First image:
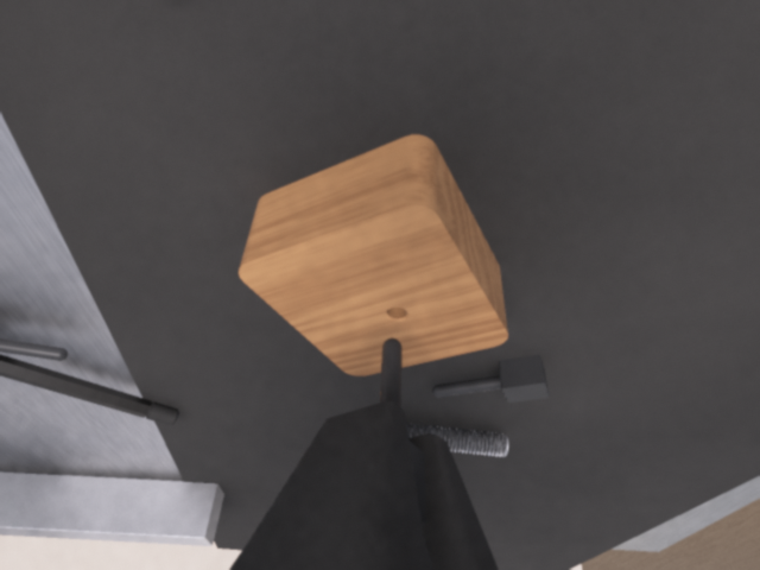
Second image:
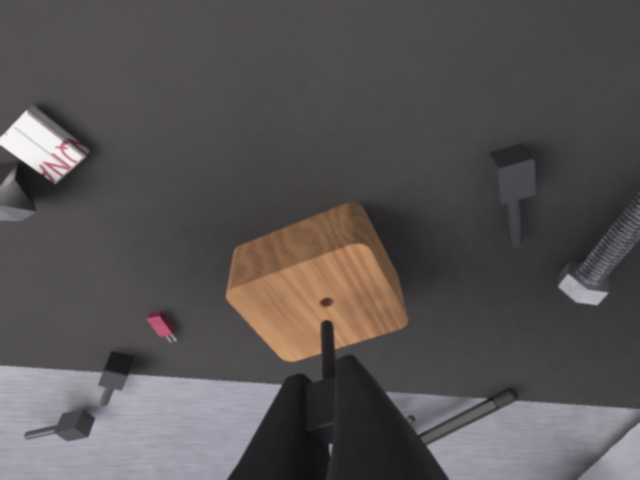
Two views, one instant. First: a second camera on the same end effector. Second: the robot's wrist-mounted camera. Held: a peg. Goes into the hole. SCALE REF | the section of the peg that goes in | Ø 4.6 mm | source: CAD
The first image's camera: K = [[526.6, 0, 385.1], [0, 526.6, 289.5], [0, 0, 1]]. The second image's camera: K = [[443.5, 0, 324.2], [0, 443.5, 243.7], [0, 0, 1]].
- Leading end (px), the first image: [392, 339]
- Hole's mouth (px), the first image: [396, 314]
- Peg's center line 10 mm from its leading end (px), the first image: [391, 377]
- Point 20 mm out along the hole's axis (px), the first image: [394, 388]
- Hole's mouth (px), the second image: [327, 303]
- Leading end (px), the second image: [326, 321]
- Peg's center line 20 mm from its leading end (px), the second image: [329, 371]
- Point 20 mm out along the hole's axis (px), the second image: [329, 350]
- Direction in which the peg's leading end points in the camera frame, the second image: [-0.04, -0.65, 0.76]
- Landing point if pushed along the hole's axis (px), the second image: [325, 304]
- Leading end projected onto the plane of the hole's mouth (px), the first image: [393, 313]
